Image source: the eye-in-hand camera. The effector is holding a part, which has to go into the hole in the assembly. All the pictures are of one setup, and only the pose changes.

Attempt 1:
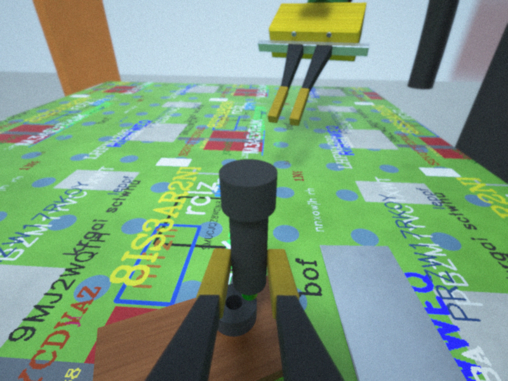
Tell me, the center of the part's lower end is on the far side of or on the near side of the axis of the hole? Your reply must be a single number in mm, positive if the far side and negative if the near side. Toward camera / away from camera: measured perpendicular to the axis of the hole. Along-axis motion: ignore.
-0.5
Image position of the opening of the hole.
(234, 302)
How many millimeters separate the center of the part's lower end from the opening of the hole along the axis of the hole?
6.0 mm

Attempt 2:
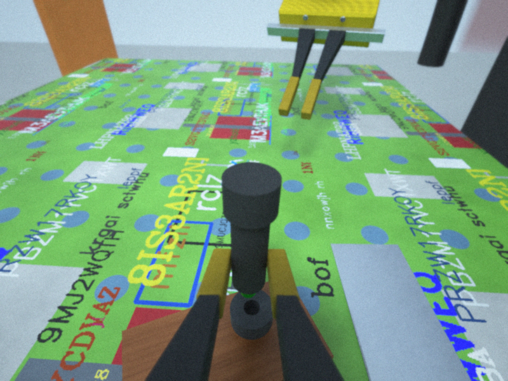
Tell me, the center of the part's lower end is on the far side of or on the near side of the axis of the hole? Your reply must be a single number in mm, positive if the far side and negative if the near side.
0.8
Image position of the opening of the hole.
(251, 307)
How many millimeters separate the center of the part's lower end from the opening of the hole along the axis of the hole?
12.6 mm

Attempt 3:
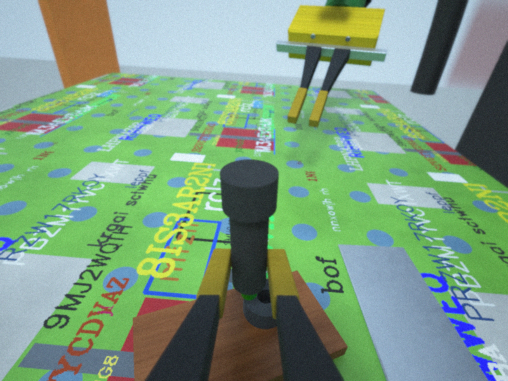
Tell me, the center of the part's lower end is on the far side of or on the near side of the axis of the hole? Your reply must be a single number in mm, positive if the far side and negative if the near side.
-5.5
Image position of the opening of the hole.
(265, 296)
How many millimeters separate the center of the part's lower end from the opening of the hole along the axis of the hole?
7.7 mm

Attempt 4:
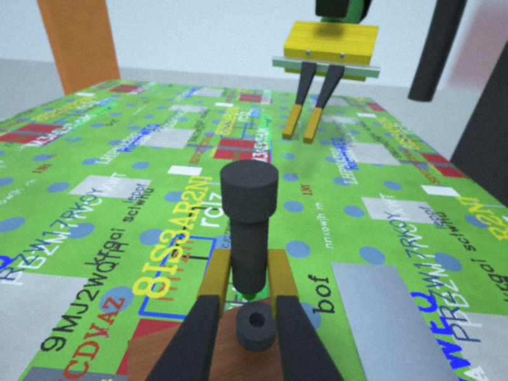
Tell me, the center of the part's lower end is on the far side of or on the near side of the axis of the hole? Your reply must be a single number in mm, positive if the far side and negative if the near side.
-1.2
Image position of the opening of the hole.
(257, 319)
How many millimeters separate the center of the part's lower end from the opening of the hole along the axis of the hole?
21.2 mm

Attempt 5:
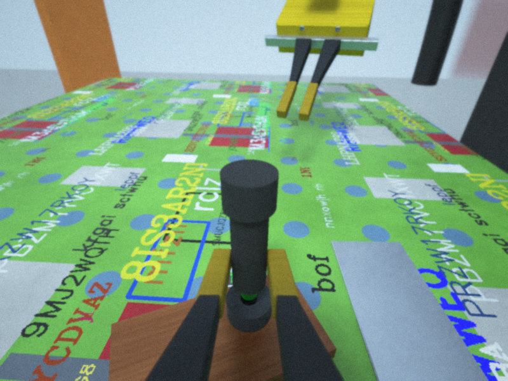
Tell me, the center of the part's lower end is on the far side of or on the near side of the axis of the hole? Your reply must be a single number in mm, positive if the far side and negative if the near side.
0.0
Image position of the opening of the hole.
(249, 297)
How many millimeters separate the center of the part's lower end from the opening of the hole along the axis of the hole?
2.8 mm

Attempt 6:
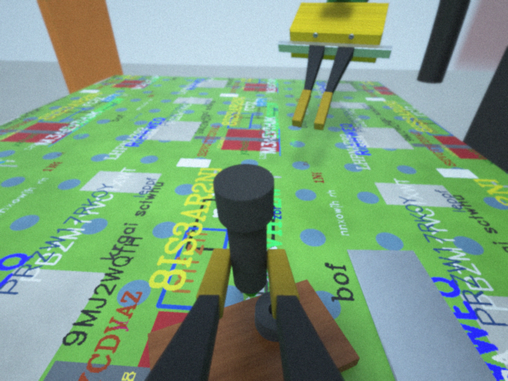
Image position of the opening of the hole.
(276, 309)
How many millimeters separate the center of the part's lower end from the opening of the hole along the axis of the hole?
14.8 mm

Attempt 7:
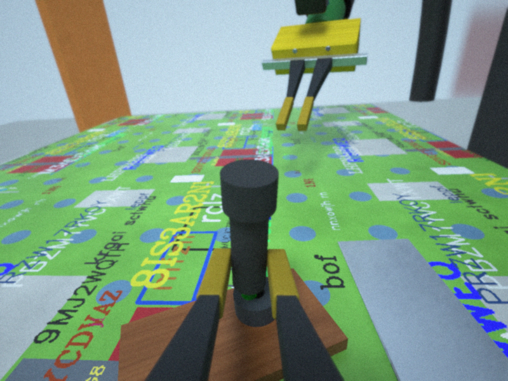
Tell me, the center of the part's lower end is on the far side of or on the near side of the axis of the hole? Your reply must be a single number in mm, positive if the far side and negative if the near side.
-1.4
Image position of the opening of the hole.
(256, 292)
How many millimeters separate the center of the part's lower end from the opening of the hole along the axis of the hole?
0.6 mm
